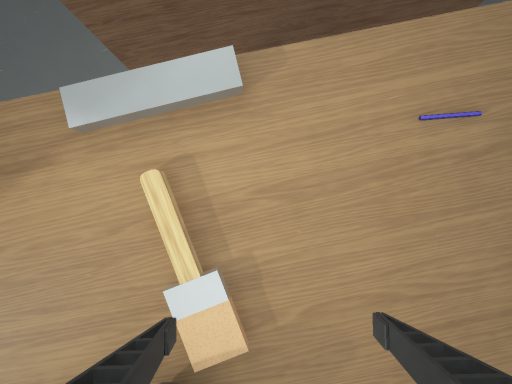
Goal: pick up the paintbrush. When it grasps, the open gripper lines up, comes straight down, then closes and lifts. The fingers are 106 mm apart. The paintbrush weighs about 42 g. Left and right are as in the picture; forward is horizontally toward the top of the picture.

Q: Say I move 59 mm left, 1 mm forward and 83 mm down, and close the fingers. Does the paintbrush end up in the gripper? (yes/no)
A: yes
